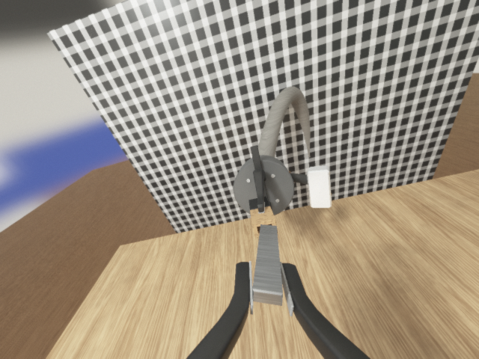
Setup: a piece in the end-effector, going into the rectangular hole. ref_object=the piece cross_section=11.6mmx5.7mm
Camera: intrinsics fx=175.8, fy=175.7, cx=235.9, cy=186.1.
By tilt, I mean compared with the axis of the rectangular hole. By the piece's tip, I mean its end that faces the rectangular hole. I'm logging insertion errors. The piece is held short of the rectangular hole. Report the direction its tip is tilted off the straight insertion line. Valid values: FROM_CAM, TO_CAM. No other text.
FROM_CAM
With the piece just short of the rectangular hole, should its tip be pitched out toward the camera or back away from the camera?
Out toward the camera
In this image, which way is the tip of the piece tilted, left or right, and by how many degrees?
Right, 7 degrees
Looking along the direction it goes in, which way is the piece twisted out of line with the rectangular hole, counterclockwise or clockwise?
It's twisted 13° clockwise out of line.
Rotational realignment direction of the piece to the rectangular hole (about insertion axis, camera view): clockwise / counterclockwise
counterclockwise
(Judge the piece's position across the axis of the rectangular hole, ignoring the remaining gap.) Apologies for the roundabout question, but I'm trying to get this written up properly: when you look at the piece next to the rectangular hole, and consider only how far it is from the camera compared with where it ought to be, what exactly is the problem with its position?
It's too close to the camera
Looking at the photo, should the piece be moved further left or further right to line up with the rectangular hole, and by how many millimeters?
Further left, 2.6 mm
